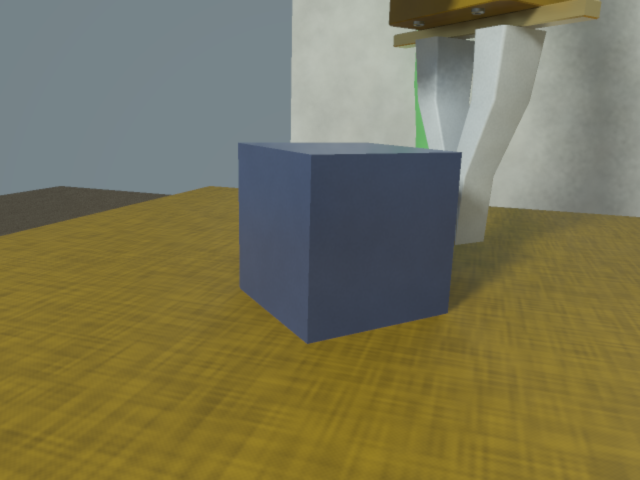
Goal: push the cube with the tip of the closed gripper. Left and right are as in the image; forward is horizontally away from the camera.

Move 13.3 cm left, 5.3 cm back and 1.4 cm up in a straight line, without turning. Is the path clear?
No.
